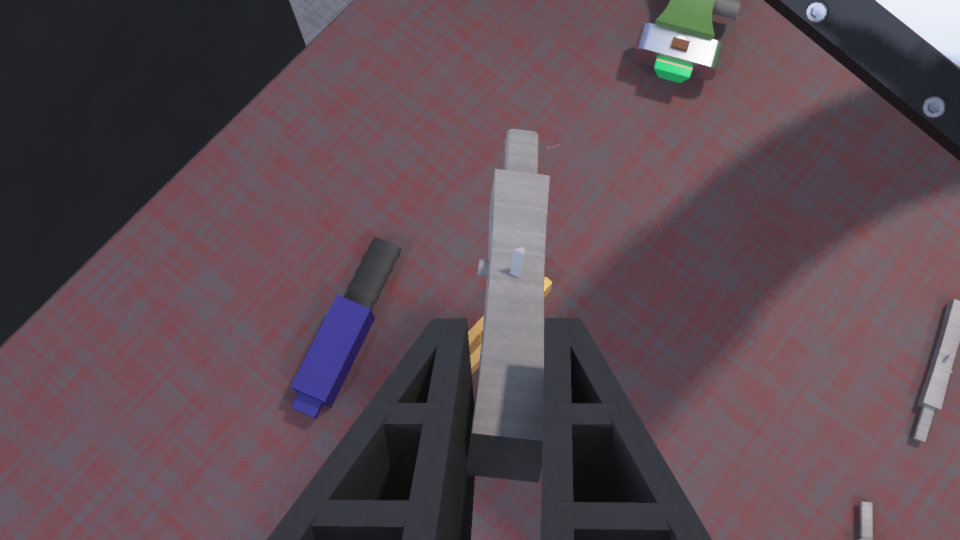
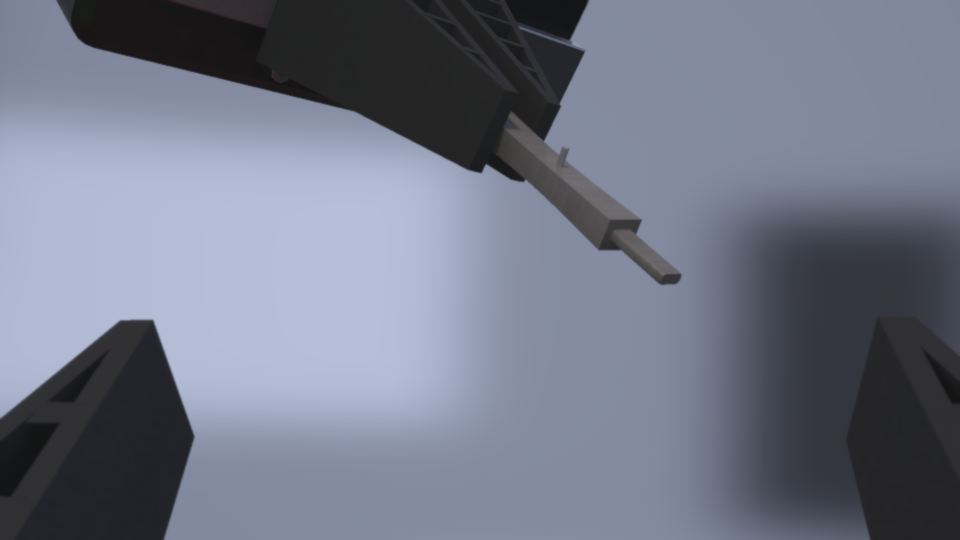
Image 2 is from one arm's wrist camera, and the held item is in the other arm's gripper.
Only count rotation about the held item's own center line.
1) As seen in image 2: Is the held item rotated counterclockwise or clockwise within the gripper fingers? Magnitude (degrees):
counterclockwise, 9°

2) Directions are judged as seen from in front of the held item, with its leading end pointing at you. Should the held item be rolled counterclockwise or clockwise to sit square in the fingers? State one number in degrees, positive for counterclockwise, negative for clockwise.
-9

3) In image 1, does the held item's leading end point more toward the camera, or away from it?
away
